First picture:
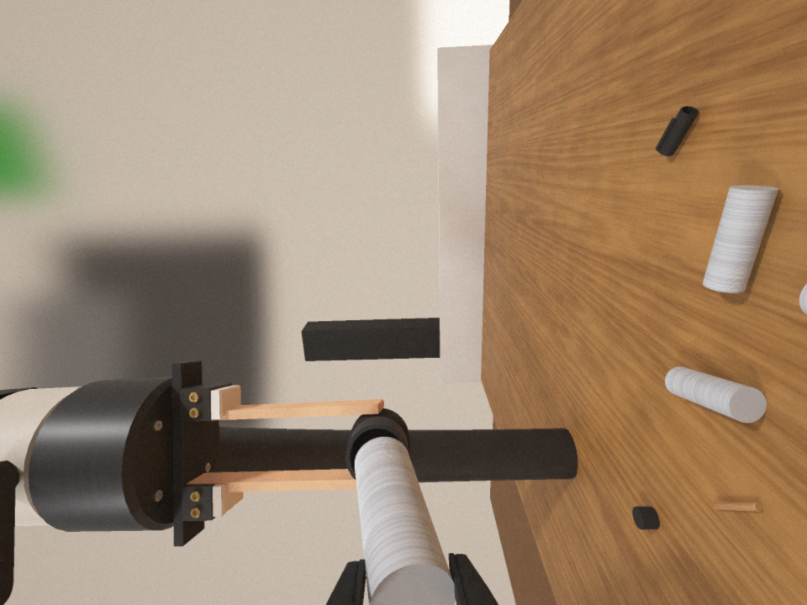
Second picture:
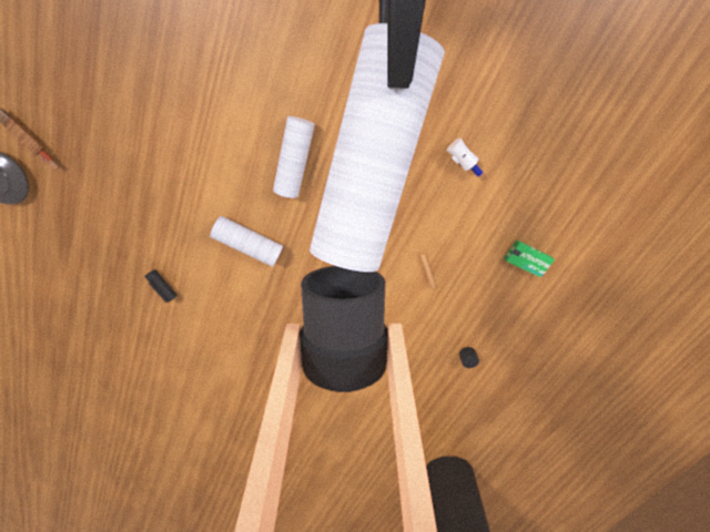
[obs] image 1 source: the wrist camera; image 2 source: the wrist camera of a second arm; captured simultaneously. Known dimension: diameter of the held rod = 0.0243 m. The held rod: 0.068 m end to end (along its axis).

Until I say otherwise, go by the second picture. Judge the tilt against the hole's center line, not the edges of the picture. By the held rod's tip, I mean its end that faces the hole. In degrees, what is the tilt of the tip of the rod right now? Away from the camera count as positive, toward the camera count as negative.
-8°
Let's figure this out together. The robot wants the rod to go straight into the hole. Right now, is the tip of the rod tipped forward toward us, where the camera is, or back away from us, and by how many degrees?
Forward toward us, 8 degrees.
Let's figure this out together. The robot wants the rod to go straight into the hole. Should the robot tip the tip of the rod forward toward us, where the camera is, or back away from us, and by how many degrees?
Back away from us, 8 degrees.
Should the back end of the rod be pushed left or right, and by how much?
Left, 16°
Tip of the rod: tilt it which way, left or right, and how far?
16° to the right
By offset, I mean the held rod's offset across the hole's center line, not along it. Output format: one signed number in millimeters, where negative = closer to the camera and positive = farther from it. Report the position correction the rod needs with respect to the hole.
-2.5
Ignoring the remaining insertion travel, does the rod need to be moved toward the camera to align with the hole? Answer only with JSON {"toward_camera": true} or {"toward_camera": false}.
{"toward_camera": true}
